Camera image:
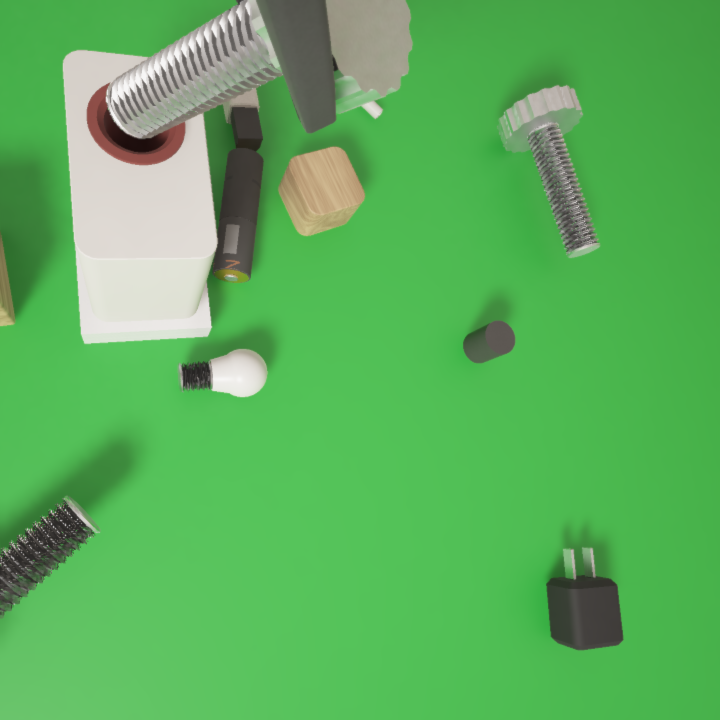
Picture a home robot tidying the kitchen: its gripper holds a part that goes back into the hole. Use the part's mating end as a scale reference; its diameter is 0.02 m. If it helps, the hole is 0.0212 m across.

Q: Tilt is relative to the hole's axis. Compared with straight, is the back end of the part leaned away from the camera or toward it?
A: Toward the camera
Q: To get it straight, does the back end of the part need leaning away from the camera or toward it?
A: Away from the camera
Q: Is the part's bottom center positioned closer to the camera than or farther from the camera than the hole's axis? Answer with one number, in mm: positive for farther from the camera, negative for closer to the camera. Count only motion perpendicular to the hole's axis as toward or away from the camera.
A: -0.2
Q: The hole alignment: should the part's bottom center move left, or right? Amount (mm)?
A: 1.3 mm right
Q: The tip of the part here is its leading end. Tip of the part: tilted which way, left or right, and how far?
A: 32° to the left
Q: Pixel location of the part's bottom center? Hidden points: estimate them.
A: (133, 108)
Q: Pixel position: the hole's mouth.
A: (137, 120)
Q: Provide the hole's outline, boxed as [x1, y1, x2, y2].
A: [103, 92, 169, 149]
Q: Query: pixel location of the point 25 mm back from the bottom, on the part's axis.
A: (179, 83)
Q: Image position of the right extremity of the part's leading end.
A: (157, 118)
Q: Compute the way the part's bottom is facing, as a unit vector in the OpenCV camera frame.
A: [-0.80, 0.04, 0.60]
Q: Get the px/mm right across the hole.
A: 3.2
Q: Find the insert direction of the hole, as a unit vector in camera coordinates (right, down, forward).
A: [-0.35, 0.22, 0.91]
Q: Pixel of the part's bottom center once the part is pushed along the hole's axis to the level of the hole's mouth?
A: (133, 120)
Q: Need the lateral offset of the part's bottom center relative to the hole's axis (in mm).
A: 1.3
